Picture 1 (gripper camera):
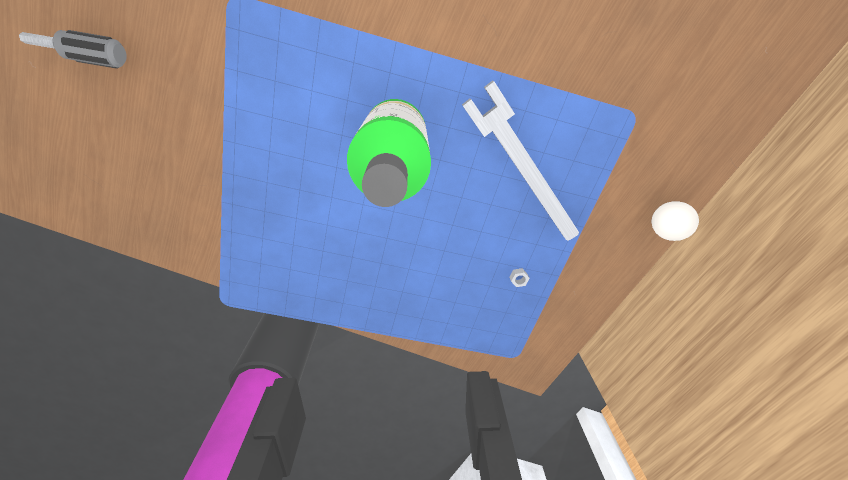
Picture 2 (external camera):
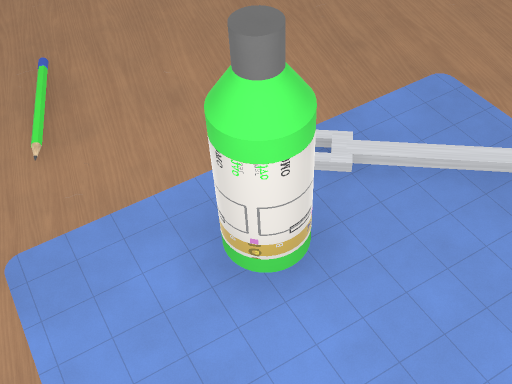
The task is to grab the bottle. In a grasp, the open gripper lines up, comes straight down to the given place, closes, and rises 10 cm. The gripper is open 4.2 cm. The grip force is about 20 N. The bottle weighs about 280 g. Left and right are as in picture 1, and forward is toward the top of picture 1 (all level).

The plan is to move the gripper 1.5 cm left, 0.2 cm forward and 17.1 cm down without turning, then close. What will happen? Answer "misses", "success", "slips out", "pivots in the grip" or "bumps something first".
success

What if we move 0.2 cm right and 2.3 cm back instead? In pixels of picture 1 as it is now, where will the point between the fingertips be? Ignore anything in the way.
[393, 451]

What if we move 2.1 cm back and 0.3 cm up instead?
[387, 457]
